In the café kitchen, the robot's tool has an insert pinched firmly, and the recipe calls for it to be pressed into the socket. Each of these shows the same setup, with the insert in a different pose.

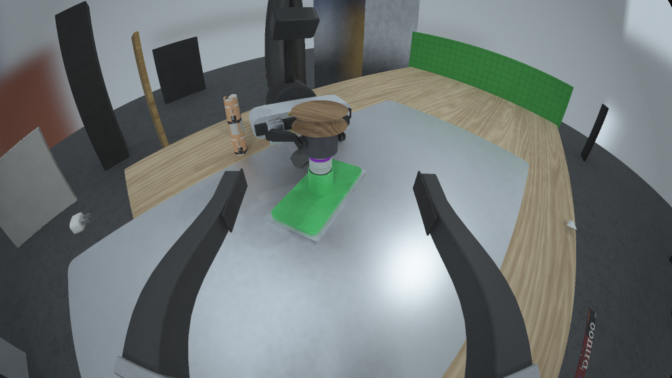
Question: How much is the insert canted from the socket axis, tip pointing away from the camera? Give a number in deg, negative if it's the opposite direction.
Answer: 0
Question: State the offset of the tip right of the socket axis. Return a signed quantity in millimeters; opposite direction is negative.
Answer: 0.0
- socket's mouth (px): [320, 168]
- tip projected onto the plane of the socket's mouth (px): [320, 168]

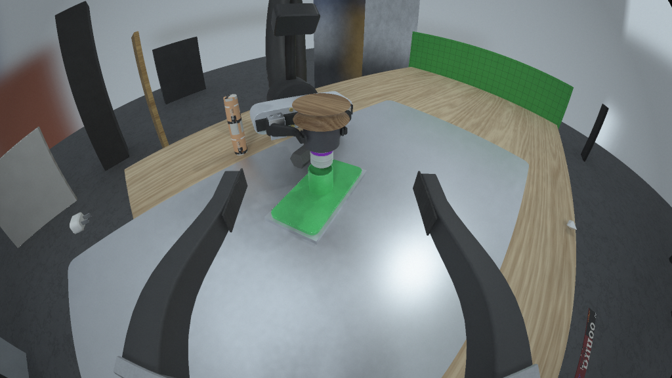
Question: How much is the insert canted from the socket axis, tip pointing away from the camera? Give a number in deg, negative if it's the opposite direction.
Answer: 2
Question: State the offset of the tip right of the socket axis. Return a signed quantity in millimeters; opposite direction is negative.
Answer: 1.4
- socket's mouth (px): [320, 168]
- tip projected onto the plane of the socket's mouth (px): [321, 167]

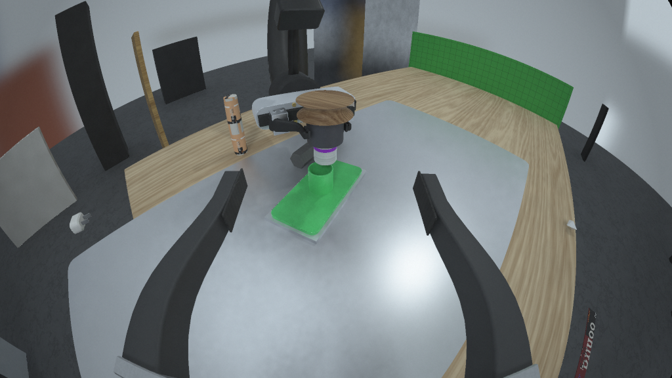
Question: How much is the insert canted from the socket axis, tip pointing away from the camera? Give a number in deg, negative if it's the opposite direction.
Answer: 0
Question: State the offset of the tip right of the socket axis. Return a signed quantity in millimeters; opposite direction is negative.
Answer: 5.3
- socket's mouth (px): [320, 168]
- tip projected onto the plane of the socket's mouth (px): [325, 167]

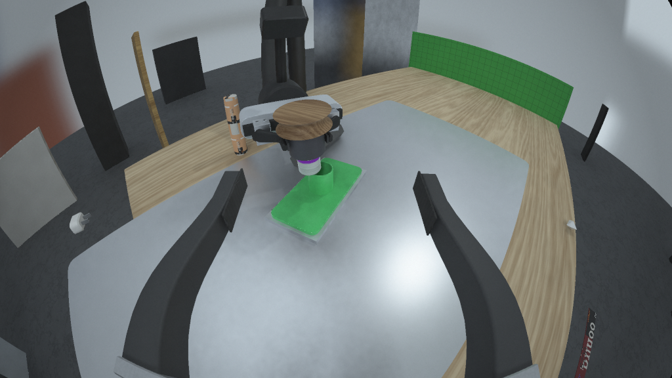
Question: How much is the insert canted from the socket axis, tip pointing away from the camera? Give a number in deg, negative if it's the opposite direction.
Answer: 3
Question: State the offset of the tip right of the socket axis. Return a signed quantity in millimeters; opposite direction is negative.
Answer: -11.4
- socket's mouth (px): [320, 168]
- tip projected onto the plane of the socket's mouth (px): [310, 170]

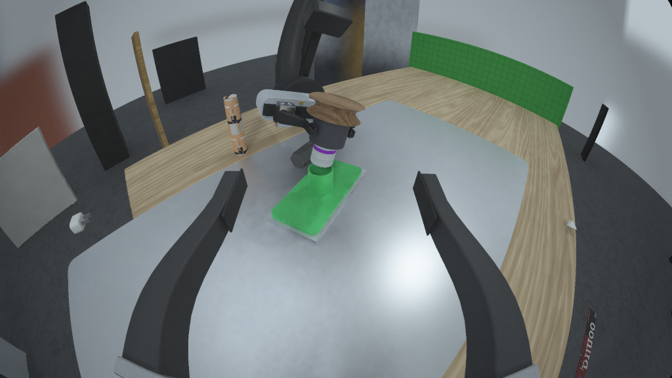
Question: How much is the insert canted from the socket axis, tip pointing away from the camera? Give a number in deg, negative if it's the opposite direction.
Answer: -6
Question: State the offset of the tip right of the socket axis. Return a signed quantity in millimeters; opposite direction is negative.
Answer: 0.9
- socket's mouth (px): [320, 168]
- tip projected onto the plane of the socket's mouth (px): [321, 169]

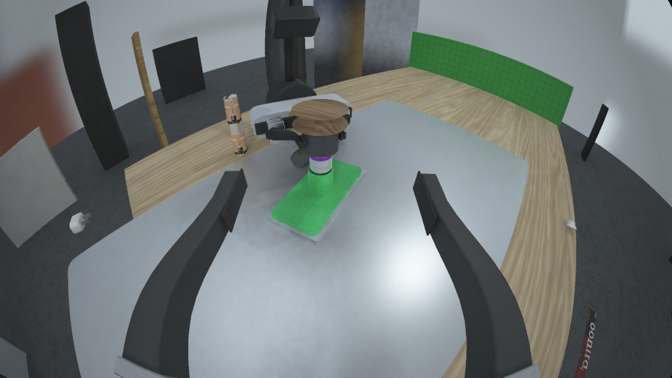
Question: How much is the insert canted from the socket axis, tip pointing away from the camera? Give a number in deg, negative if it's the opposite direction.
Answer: 0
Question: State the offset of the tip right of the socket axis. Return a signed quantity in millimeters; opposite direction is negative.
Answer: 0.5
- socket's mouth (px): [320, 168]
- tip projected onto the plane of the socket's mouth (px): [320, 168]

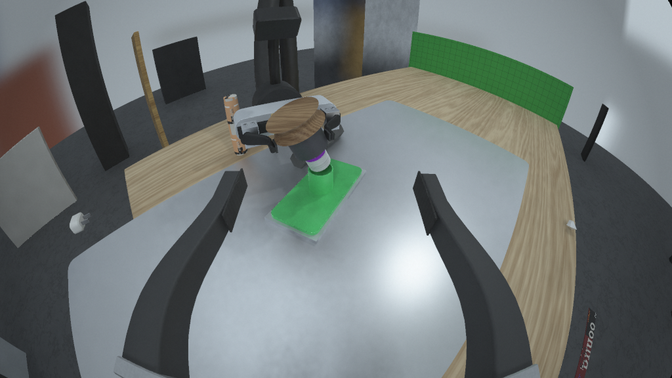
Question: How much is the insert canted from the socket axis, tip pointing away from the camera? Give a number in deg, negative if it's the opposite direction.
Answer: 8
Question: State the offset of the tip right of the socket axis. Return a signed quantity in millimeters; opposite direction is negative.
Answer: 0.1
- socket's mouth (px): [320, 168]
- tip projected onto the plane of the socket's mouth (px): [320, 168]

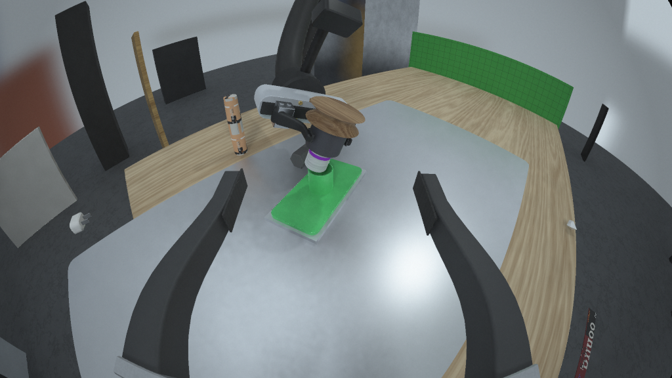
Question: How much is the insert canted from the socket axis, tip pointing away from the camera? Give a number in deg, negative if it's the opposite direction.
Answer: 0
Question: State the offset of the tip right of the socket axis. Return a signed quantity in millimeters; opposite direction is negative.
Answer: -5.6
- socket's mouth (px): [320, 168]
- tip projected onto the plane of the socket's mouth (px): [315, 170]
